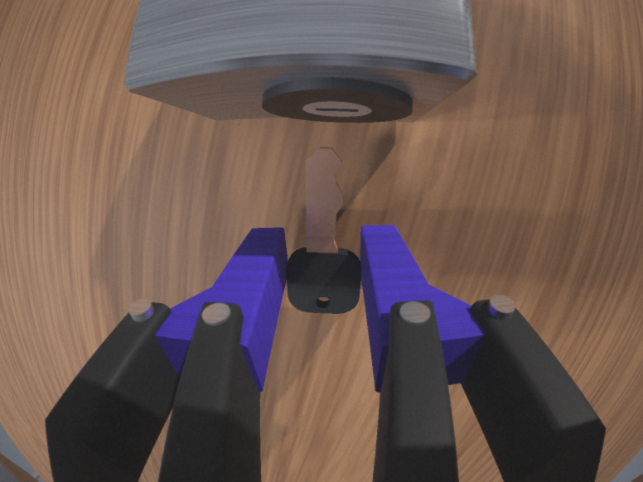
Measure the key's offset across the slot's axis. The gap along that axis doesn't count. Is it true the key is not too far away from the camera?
No
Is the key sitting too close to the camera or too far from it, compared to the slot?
Too far
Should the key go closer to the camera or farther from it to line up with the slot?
Closer
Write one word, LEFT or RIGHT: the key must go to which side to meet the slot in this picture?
RIGHT
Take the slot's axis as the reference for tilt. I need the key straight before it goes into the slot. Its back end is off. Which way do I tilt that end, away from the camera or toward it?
Toward the camera.
